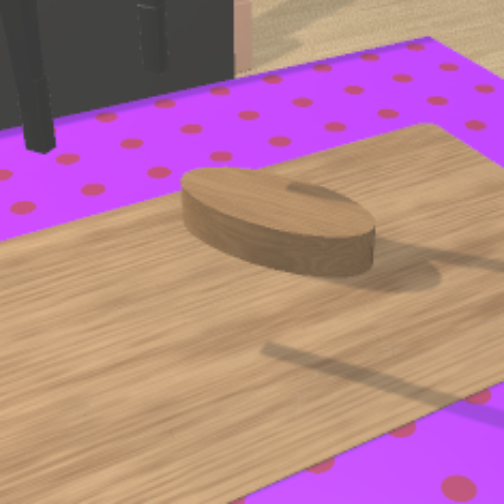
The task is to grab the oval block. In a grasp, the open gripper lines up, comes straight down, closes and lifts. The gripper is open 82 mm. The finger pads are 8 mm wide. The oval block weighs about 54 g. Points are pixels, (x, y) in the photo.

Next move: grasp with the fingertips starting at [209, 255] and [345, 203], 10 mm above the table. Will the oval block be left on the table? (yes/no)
no
